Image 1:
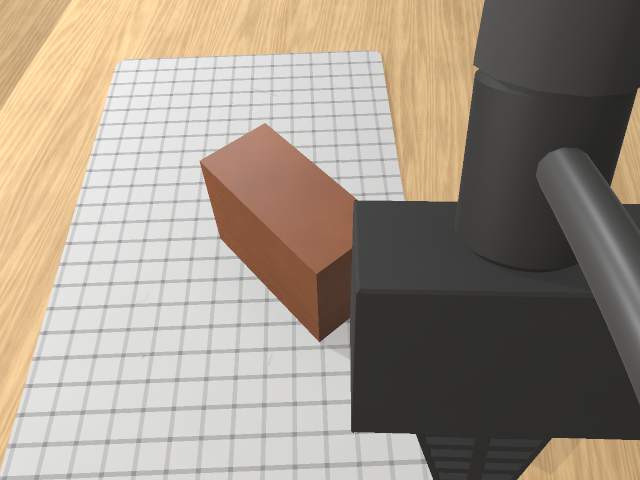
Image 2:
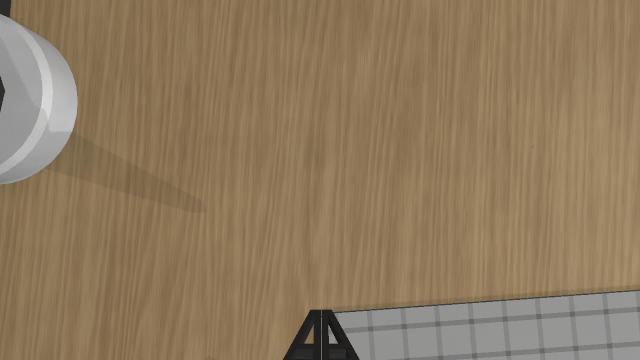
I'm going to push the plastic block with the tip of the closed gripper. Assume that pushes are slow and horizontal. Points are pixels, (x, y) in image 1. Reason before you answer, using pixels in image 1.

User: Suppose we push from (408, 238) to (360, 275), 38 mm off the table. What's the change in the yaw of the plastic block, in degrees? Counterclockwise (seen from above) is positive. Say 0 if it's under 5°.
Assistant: Center of mass: (292, 231)
Looking along the push, its line passes 52 mm left of the center of mass.
Pushing on the left turns it clockwise.
Answer: -14
